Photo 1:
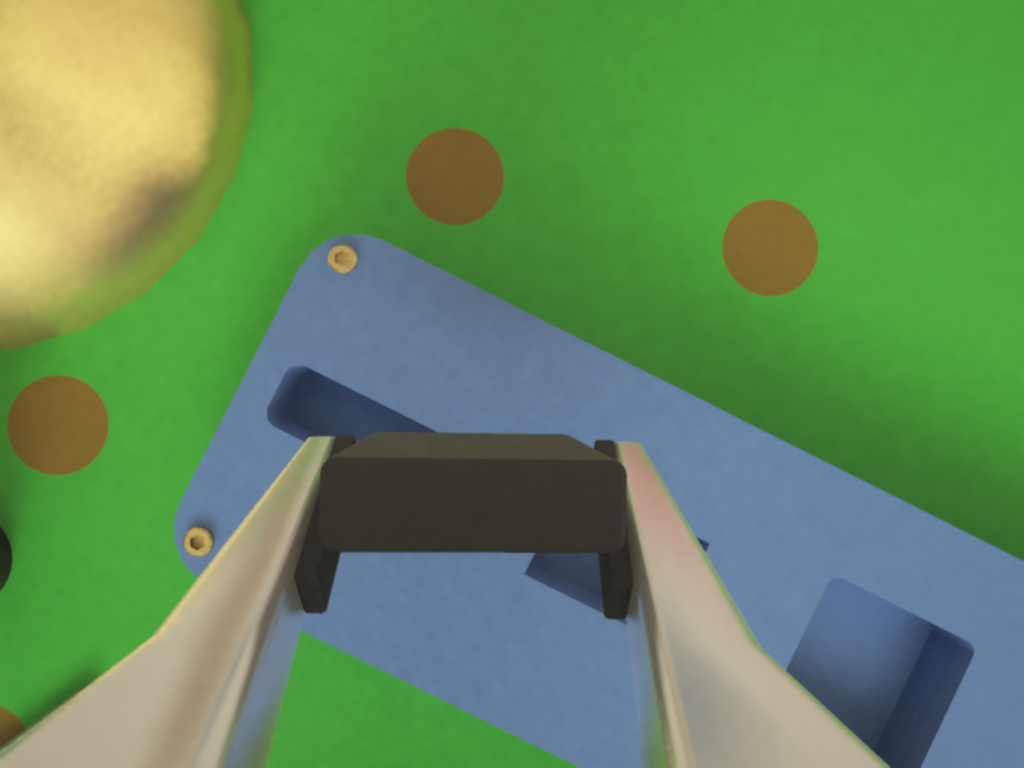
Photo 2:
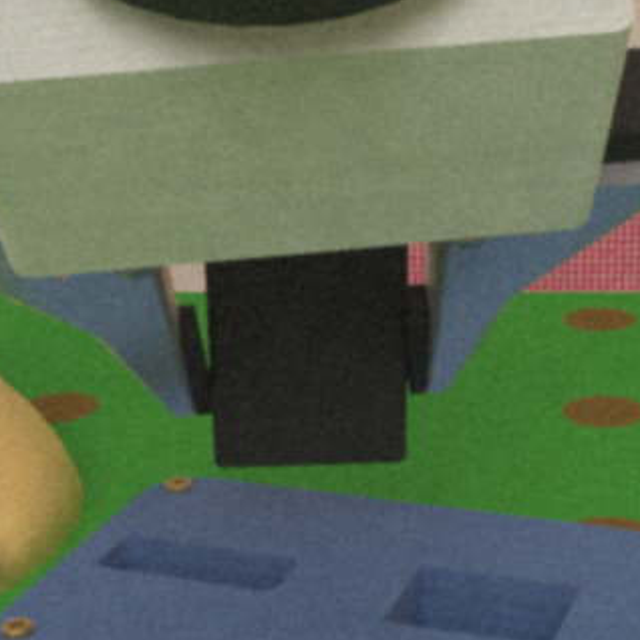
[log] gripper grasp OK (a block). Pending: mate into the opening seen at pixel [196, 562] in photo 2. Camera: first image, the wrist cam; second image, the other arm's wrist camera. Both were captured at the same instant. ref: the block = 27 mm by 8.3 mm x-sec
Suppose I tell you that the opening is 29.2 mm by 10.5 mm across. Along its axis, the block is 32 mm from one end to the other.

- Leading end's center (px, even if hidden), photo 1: (472, 464)
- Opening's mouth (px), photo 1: (361, 432)
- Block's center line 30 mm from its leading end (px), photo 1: (475, 503)
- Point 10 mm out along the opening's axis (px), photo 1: (348, 435)
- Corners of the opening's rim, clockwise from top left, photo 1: (292, 359), (461, 443), (430, 504), (261, 420)
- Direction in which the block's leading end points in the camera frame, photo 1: [-0.07, 0.00, 1.00]
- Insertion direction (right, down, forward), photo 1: [-0.03, 0.02, 1.00]
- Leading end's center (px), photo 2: (309, 454)
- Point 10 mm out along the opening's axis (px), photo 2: (190, 501)
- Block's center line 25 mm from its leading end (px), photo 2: (306, 285)
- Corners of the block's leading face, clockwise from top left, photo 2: (218, 446), (398, 441), (403, 462), (217, 468)
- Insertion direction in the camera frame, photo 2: [0.03, 0.89, 0.46]
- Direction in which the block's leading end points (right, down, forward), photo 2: [-0.01, 0.88, 0.47]
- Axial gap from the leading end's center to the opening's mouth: 17.4 mm
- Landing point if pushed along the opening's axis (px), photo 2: (317, 562)
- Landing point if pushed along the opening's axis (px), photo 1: (475, 453)
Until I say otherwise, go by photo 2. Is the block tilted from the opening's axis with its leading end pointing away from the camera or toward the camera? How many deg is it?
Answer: Away, 1 degree
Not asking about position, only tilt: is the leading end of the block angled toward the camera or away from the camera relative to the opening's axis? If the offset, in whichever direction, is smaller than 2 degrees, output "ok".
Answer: ok
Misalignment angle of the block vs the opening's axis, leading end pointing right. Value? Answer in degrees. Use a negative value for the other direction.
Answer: -2
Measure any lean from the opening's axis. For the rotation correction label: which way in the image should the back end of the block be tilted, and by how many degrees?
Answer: Left, 2°
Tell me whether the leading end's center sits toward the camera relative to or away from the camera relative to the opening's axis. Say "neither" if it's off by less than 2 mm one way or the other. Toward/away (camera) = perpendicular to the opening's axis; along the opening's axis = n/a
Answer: Toward
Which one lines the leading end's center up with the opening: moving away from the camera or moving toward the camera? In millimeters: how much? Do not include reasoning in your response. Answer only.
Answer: Away, 3.4 mm
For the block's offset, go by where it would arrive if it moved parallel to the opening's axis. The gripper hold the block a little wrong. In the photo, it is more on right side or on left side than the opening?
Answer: Right side
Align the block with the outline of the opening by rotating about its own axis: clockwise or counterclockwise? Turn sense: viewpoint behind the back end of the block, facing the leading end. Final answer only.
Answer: Clockwise
